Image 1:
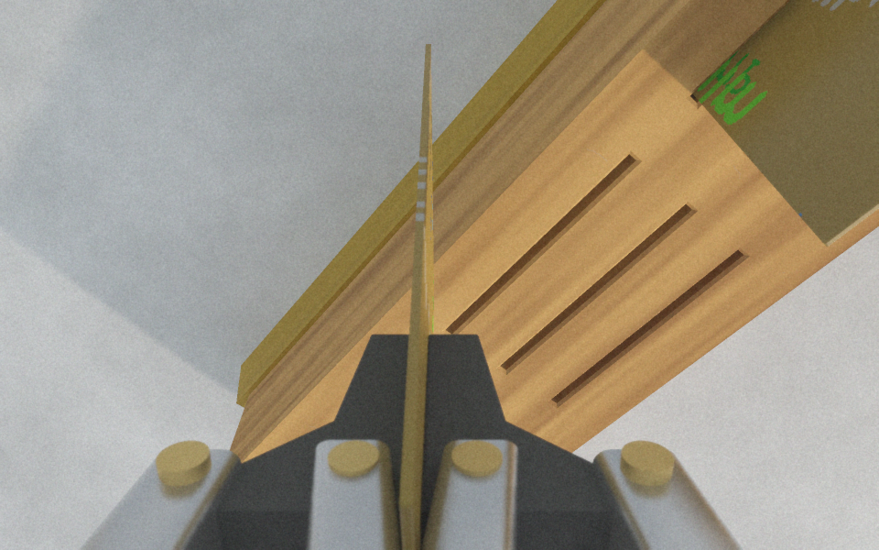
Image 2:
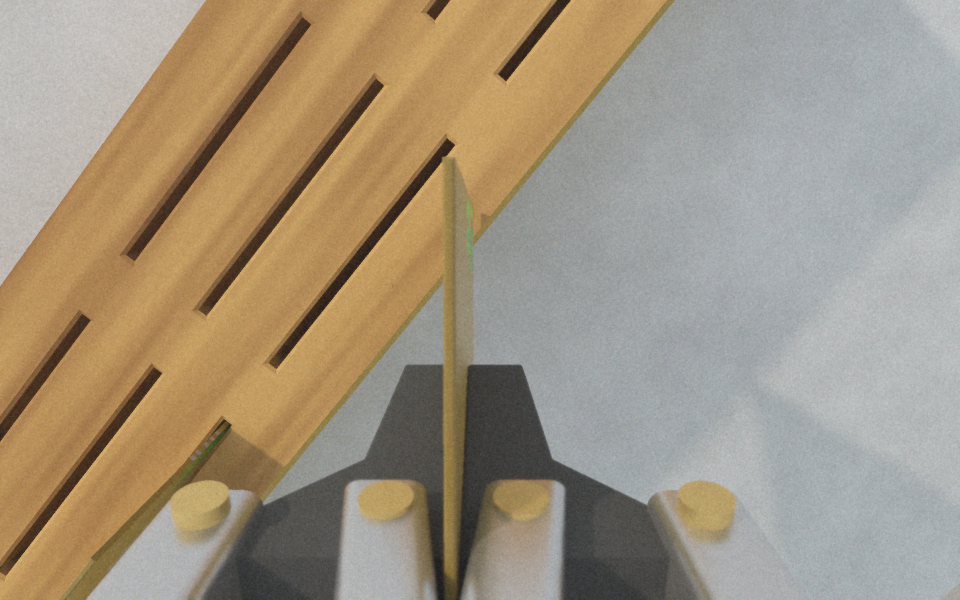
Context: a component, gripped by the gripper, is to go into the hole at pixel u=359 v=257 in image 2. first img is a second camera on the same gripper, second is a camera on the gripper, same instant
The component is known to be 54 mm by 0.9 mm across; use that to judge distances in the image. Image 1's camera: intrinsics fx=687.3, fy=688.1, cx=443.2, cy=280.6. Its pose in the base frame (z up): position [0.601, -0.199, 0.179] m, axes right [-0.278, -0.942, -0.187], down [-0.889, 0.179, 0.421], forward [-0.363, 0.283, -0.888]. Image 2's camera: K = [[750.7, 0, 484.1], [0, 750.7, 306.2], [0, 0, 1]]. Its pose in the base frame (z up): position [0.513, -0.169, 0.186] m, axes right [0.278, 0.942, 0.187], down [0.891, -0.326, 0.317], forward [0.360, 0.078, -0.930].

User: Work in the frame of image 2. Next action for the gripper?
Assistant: Swing the component's tail end 5° down in the image, pivoting on its tip. Turn it 39° clockwise, as seen from its tail end. Move the component 21 mm left and 17 mm up in the image. Then push it straight in.
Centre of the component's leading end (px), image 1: (430, 186)
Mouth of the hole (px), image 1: (533, 253)
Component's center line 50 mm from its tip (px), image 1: (424, 383)
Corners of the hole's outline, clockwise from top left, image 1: (446, 330), (628, 156), (635, 163), (453, 335)
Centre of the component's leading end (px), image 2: (471, 351)
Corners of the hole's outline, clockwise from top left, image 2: (445, 139), (454, 146), (276, 368), (268, 362)
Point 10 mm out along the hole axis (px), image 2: (350, 263)
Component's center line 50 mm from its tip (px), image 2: (463, 415)
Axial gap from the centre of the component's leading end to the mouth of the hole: 4 mm
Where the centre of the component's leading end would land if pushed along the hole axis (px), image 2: (471, 346)
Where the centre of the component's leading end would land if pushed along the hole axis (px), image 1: (430, 176)
